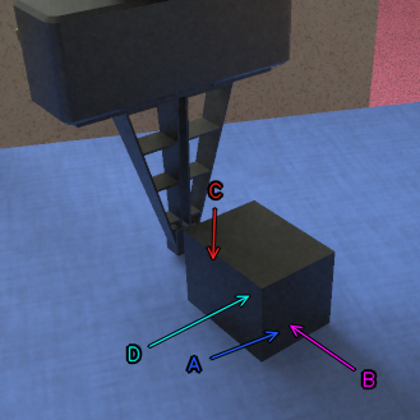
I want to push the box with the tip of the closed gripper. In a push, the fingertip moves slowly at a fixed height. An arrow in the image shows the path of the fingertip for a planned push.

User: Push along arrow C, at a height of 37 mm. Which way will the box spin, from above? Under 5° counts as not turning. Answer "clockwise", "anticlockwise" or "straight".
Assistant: anticlockwise
